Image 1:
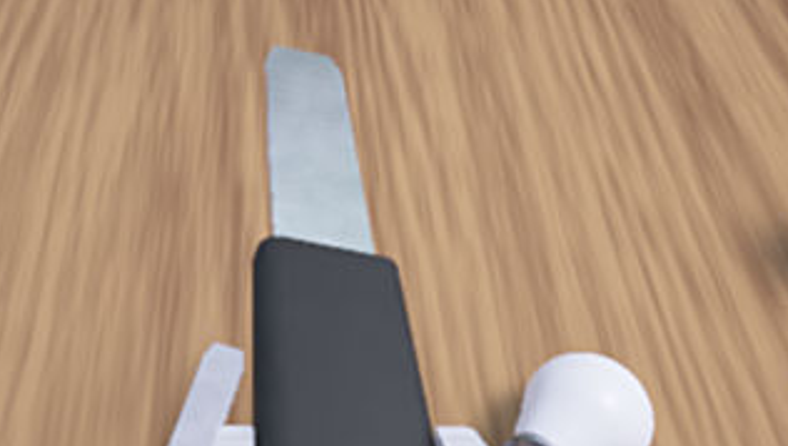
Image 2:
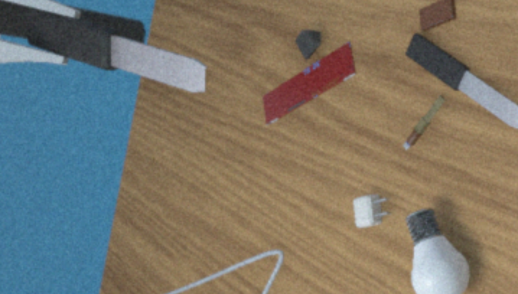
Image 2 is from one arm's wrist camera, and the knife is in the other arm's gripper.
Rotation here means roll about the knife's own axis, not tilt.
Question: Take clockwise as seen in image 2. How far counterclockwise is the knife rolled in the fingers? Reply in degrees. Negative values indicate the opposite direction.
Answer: 14
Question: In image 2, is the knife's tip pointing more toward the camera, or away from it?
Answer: toward
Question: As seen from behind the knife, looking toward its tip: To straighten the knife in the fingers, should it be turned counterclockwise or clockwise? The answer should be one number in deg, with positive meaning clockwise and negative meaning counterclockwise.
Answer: -14
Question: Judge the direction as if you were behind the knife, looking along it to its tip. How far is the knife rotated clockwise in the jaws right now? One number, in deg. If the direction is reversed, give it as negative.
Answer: 14
